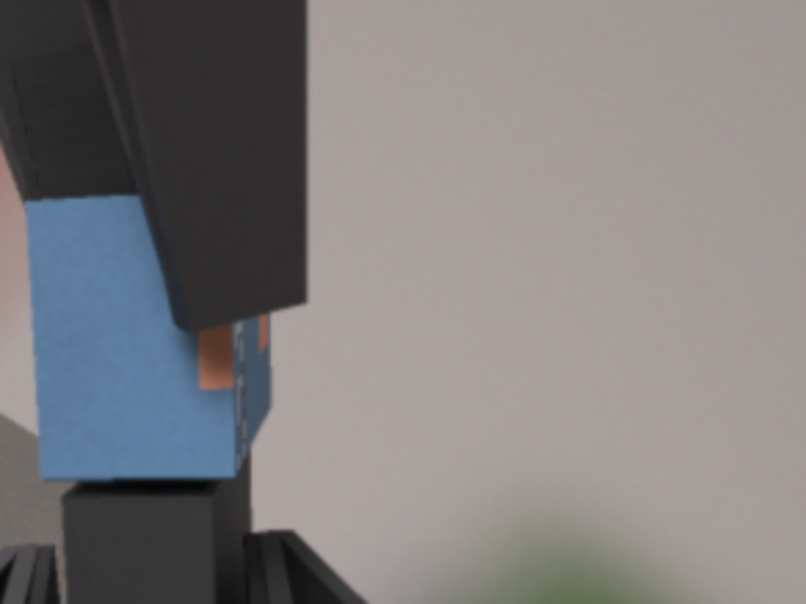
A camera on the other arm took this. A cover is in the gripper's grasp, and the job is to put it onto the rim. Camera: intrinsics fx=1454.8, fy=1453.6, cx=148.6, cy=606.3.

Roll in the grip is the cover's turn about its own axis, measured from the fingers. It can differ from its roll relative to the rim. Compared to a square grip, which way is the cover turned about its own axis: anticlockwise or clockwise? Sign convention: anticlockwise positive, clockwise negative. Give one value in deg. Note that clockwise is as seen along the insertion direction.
-24
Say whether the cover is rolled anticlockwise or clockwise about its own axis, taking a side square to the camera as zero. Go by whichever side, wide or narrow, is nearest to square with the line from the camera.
clockwise
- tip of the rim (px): (166, 458)
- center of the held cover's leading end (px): (170, 441)
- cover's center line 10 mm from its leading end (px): (167, 338)
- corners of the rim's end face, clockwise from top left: (61, 497), (131, 429), (250, 428), (211, 496)
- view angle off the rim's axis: 80°
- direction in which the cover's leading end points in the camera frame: [0.03, 0.96, 0.28]
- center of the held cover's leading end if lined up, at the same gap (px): (165, 441)
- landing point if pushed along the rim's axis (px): (171, 458)
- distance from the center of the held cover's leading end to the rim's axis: 0.5 mm
